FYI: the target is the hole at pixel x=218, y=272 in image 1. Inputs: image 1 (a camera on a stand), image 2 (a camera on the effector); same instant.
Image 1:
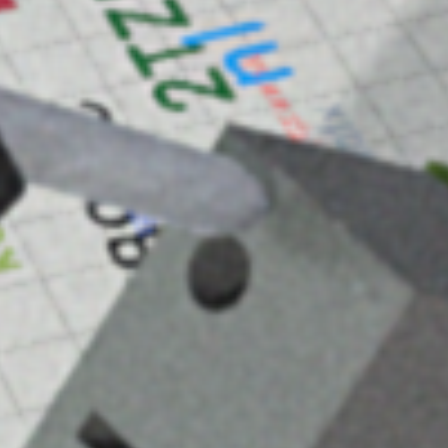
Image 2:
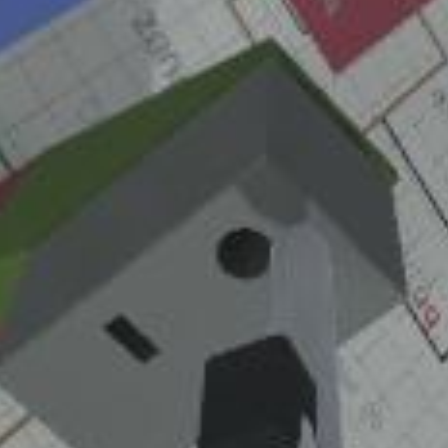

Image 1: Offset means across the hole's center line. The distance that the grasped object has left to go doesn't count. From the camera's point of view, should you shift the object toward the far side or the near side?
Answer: The far side
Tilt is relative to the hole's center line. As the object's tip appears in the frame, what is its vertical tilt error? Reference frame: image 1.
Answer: Tip tilted down
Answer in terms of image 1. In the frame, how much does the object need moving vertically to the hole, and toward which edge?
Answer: 9.6 mm, toward the bottom edge
